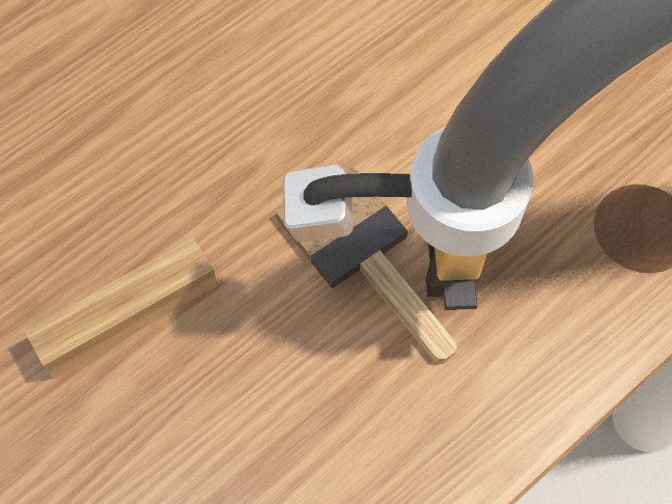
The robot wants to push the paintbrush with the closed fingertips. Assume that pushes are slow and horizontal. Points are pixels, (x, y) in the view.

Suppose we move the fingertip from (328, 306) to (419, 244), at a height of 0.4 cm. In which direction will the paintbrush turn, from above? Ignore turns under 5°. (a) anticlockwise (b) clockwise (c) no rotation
a
